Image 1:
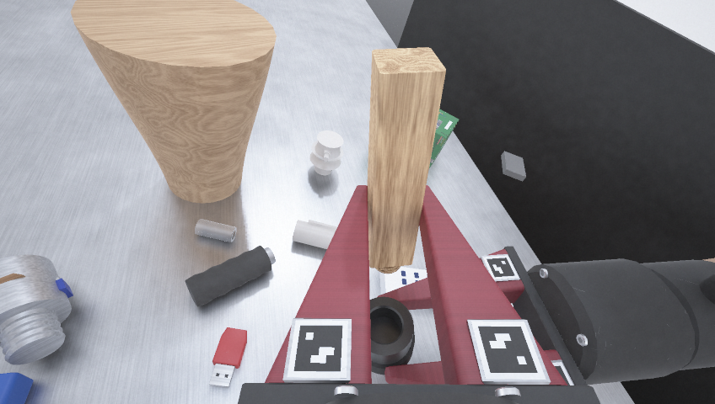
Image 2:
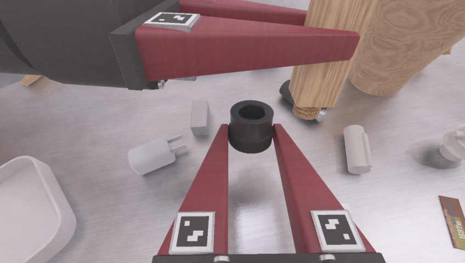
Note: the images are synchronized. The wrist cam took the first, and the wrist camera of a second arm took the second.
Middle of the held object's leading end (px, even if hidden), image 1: [386, 262]
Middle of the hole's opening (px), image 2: [251, 111]
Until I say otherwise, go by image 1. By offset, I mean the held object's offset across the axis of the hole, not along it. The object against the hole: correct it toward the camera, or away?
toward the camera
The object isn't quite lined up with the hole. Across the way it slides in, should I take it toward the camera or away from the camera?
toward
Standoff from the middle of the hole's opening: 3.1 mm
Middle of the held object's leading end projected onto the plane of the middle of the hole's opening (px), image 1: [386, 265]
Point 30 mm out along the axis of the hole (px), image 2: [255, 66]
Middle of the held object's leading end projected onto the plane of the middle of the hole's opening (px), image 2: [304, 116]
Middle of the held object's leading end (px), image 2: [305, 112]
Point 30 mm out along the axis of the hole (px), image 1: [384, 293]
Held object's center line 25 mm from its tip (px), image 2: [317, 74]
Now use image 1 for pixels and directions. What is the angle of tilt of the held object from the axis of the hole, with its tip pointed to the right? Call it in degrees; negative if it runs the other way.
-2
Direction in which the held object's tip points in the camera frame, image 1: [0.01, 0.71, 0.70]
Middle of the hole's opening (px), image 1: [383, 324]
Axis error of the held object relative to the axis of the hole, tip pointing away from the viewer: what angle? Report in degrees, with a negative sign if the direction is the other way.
-2
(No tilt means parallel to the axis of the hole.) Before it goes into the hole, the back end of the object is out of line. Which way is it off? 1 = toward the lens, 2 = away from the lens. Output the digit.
2
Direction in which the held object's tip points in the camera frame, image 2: [-0.02, 0.74, 0.67]
